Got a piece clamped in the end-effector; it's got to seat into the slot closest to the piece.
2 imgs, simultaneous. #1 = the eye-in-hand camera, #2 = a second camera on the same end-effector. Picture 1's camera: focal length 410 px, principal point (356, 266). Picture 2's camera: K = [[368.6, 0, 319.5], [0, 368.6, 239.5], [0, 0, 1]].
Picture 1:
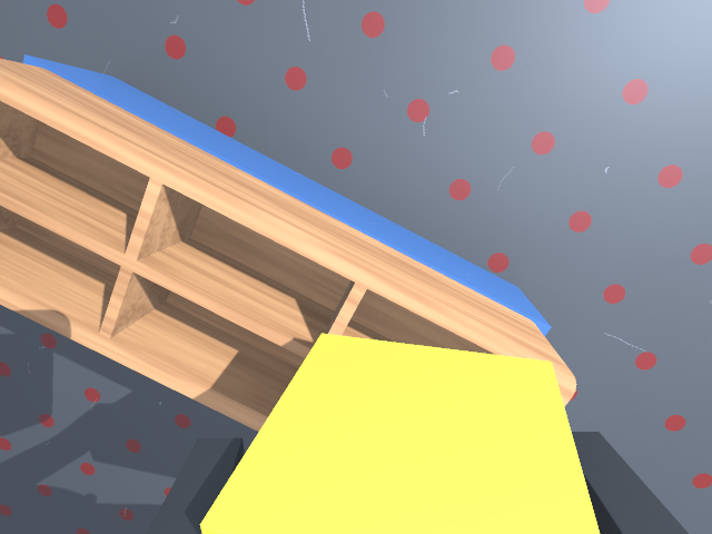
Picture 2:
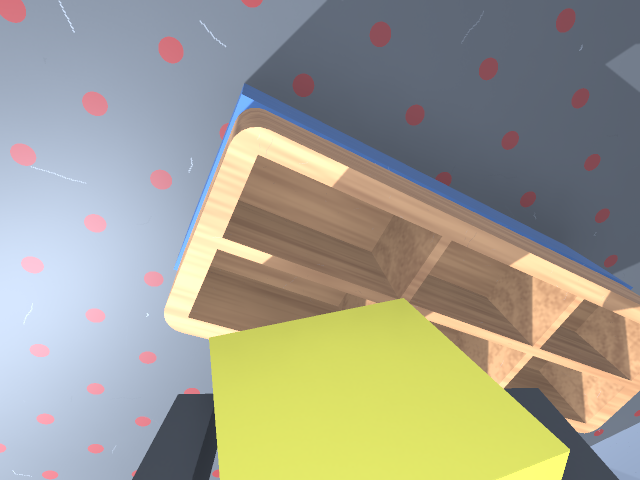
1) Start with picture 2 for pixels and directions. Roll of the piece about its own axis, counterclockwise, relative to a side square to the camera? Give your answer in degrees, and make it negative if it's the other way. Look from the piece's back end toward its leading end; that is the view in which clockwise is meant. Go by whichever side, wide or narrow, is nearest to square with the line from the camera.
-20

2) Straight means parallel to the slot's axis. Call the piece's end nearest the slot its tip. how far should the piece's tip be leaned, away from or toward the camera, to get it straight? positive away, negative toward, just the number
-6°

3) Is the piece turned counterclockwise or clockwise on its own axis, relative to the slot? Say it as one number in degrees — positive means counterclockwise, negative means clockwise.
27

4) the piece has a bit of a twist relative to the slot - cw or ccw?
ccw

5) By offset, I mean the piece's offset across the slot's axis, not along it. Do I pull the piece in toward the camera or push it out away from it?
Pull it in toward the camera, 4.3 mm.

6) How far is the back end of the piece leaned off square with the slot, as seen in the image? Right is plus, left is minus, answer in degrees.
10°
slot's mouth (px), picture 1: (438, 370)
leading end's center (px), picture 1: (426, 381)
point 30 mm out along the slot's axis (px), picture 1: (450, 440)
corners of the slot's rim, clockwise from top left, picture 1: (367, 288), (552, 383), (504, 446), (329, 358)
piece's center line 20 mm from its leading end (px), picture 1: (417, 439)
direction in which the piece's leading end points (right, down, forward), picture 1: [0.26, -0.38, 0.89]
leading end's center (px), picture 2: (314, 348)
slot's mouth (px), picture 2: (295, 312)
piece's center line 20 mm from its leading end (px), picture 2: (339, 397)
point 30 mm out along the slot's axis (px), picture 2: (308, 389)
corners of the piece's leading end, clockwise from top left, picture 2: (208, 337), (403, 297), (399, 357), (219, 403)
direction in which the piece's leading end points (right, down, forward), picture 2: [-0.31, -0.33, 0.89]
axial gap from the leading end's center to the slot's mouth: 12.6 mm
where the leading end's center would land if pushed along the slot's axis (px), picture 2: (309, 320)
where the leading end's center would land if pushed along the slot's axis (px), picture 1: (424, 358)

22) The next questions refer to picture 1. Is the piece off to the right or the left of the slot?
It's off to the left.

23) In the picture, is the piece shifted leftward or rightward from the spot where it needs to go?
It's shifted leftward.
